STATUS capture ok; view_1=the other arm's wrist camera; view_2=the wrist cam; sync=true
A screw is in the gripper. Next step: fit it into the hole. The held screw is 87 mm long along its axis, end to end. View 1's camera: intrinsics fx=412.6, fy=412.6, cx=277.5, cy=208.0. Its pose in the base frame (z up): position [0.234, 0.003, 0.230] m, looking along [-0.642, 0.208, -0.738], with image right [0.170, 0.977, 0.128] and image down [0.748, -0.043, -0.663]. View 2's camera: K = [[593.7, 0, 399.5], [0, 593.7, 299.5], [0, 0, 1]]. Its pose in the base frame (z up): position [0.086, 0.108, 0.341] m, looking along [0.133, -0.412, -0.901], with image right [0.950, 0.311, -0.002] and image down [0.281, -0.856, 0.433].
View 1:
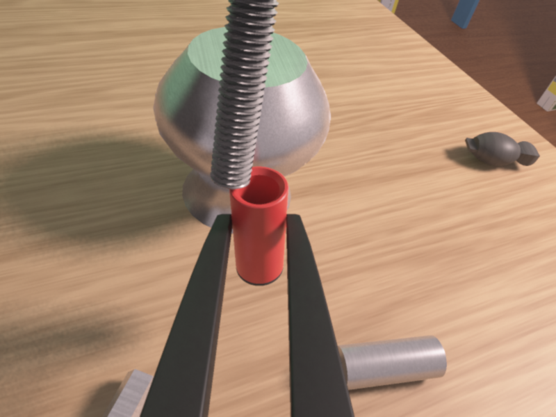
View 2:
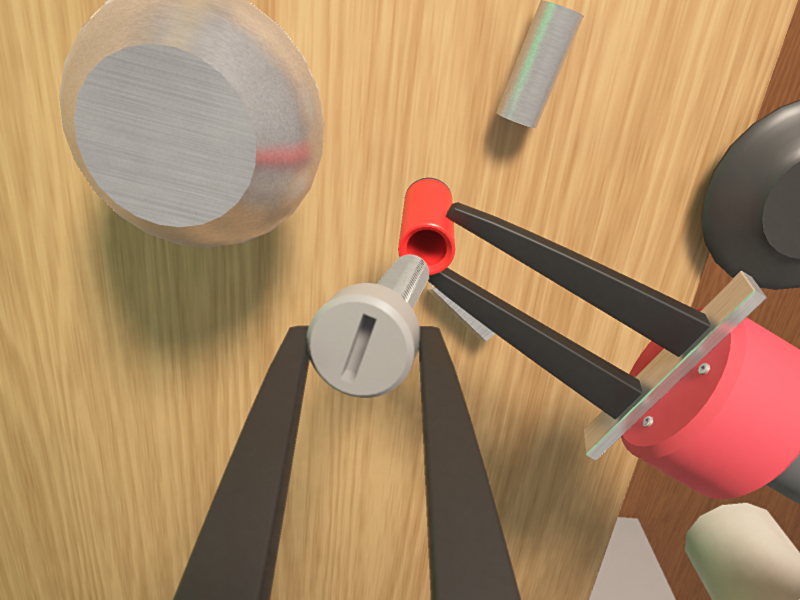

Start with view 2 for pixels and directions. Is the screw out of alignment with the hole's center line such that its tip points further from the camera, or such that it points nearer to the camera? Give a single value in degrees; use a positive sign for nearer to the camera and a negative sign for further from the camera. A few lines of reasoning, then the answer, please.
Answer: Tip at (410, 272)
50 mm back along its center line: (385, 308)
If it were straight, that would be at (404, 342)
The difference has a component of 29.0 px nearer to the camera
At about 2.5 px/mm, that's 29.0 / 2.5 = 11.6 mm
Its rear end leans asin(11.6 / 50) = 13° that way, so its tip points further from the camera
=> -13

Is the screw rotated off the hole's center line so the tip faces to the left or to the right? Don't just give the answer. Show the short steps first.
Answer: Tip at (410, 272)
50 mm back along its center line: (385, 308)
If it were straight, that would be at (404, 342)
The difference has a component of 20.6 px to the left
At about 2.99 px/mm, that's 20.6 / 2.99 = 6.9 mm
Its rear end leans asin(6.9 / 50) = 8° that way, so its tip points to the right
=> Right

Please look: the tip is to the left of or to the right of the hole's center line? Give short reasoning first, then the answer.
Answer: Tip at (410, 272), hole at (426, 250)
Gap along the axis ≈ 2.1 mm
Pushed straight in, it lands at (410, 270)
Its miss has a component of 14.5 px to the left
Scale that way ≈ 2.45 px/mm
Offset = 14.5 / 2.45 = 5.9 mm
=> Left

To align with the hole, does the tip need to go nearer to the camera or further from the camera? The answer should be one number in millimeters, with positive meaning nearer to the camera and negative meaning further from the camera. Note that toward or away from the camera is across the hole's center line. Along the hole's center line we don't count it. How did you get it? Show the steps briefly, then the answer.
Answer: View 2: tip at (410, 272), hole at (426, 250)
View 1: tip at (230, 179), hole at (258, 185)
Let g be the gap along the axis, d the offset away from view 2's camera, and s the offset to the right in view 2
s ≈ -5.9 mm
In view 2 it looks 9.4 mm out along the axis: 0.44 g + 0.9 d + 0.03 s = 9.4
In view 1 it looks 2.6 mm out along the axis: 0.71 g - 0.28 d - 0.64 s = 2.6
Solving: g = 2.1 mm, d = 9.6 mm
=> 9.6
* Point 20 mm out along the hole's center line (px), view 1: (258, 145)
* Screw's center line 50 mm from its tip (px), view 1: (247, 46)
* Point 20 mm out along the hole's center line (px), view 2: (425, 273)
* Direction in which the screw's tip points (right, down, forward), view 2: [0.18, -0.28, 0.94]
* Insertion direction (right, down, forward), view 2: [0.05, -0.51, 0.86]
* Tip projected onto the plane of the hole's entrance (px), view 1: (230, 182)
